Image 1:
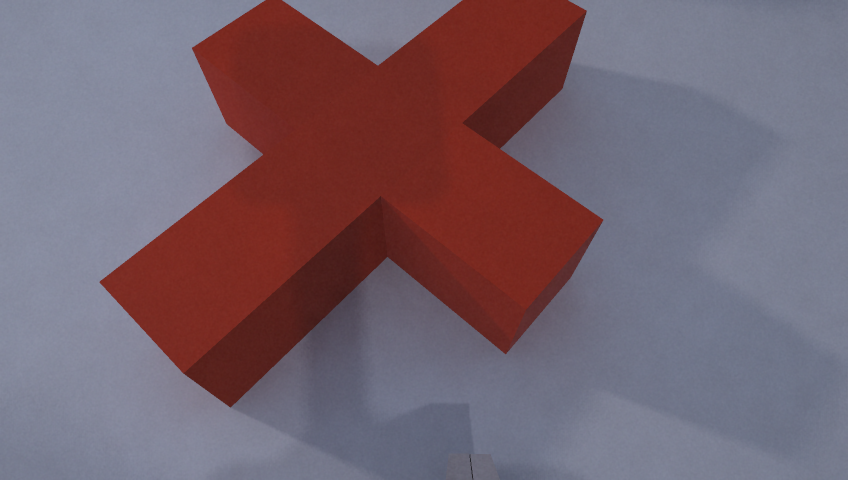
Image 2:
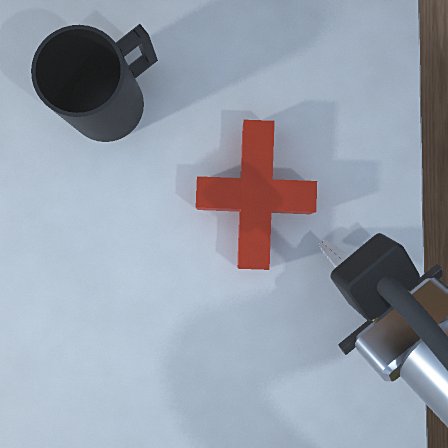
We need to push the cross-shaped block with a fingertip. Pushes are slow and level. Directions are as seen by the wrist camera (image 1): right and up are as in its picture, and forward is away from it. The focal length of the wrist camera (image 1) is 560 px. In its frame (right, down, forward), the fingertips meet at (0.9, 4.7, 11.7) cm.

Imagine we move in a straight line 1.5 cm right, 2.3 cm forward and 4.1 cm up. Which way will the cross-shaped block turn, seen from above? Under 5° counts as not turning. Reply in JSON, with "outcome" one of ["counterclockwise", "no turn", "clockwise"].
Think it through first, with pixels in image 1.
The push goes from (468, 465) to (519, 262).
In image 1, it goes mostly up.
The center of mass is at (382, 163). Projected to the push's height, it's at (383, 168).
The push's line passes right of the center of mass.
Pushing up, right of the center of mass, turns it counterclockwise.
Answer: {"outcome": "counterclockwise"}
